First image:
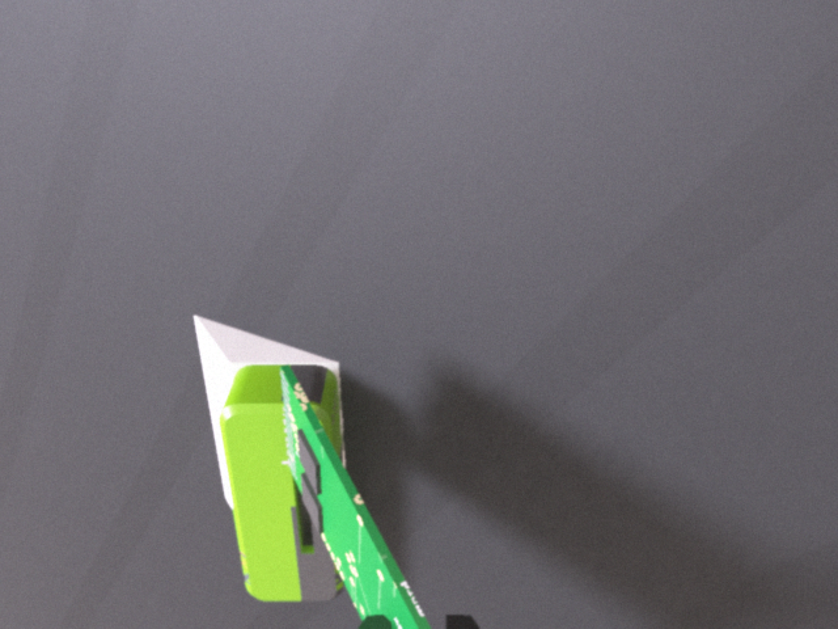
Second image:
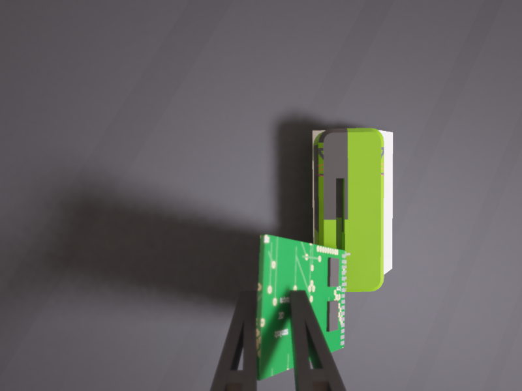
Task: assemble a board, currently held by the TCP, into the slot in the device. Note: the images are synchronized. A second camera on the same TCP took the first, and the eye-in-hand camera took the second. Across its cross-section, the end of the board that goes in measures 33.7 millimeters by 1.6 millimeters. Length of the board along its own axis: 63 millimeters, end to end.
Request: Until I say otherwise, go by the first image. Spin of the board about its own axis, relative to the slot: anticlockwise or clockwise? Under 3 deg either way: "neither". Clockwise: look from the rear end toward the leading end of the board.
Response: neither

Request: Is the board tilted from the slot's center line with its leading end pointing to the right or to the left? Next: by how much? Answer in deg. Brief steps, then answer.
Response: Leading end at (289, 420)
30 mm back along its center line: (351, 543)
If it were straight, that would be at (261, 532)
The difference has a component of 90.9 px to the right
At about 5.86 px/mm, that's 90.9 / 5.86 = 15.5 mm
Its rear end leans asin(15.5 / 30) = 31° that way, so its leading end points to the left
So: left, 31 deg

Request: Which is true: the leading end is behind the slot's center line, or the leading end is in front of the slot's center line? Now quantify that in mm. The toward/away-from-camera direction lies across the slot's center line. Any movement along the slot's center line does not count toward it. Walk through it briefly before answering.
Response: The first image: leading end at (289, 420), slot at (301, 497)
The second image: leading end at (342, 298), slot at (340, 226)
Let g be the gap along the axis, d the offset away from the first image's camera, and s the offset to the right in the first image
s ≈ -6.0 mm
In the first image it looks -14.4 mm out along the axis: 0.7 g + 0.71 d + 0.02 s = -14.4
In the second image it looks 19.4 mm across the axis (down is positive): -0.9 d + 0.43 s = 19.4
Solving: g = 4.4 mm, d = -24.4 mm
So: in front, 24.4 mm

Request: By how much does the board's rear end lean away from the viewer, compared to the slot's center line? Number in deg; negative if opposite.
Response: 8

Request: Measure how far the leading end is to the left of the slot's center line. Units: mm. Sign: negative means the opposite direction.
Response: 6.0

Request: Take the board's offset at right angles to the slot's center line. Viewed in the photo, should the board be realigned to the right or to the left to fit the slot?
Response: Right
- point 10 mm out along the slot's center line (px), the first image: (295, 531)
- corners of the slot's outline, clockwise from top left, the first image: (287, 435), (302, 435), (314, 553), (300, 553)
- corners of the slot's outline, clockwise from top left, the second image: (335, 178), (344, 178), (345, 274), (336, 274)
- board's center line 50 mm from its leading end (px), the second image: (282, 303)
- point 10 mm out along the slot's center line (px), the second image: (345, 230)
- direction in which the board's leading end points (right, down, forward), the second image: [0.47, 0.17, 0.86]
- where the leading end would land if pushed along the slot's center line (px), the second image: (340, 294)
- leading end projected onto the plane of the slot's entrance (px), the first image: (292, 406)

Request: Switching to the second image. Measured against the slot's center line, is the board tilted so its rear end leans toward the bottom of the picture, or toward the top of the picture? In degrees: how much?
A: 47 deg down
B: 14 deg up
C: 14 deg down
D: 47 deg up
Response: B
